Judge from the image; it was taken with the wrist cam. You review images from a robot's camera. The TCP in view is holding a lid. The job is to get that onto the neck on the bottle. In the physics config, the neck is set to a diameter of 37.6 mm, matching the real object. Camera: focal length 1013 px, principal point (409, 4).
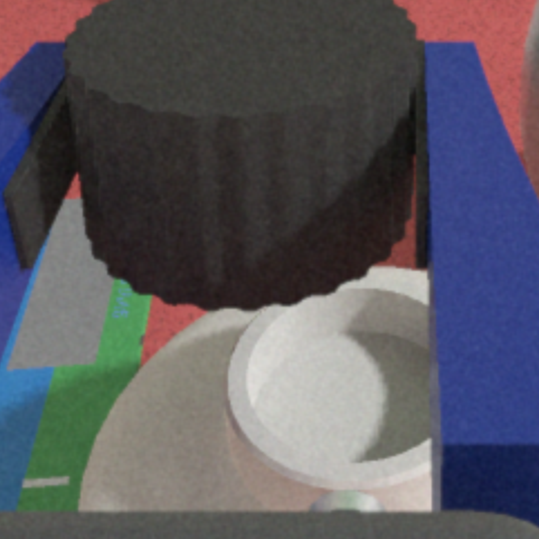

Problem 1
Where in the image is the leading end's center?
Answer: (252, 203)

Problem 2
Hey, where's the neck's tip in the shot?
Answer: (357, 366)

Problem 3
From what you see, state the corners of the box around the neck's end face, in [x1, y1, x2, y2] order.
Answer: [228, 275, 485, 480]

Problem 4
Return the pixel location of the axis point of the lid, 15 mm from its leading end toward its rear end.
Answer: (248, 106)

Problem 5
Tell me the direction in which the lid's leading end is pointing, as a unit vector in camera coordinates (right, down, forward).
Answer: [-0.02, 0.92, 0.40]

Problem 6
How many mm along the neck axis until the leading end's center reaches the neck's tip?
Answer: 23.3 mm

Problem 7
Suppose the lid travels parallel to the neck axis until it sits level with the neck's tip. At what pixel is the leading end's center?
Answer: (264, 329)

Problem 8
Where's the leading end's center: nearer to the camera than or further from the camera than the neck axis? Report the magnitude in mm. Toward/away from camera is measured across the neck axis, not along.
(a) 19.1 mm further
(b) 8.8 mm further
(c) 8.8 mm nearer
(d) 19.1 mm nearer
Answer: b

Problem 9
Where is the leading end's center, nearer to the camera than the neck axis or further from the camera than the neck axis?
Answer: further

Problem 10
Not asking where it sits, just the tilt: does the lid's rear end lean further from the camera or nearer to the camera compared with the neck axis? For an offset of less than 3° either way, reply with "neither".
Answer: further

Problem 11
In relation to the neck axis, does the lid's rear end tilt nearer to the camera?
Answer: no

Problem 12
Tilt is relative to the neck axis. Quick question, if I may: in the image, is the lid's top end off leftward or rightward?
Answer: It is off 1.9° rightward.

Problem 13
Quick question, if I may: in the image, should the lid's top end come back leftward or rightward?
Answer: It should come back 1.9° leftward.
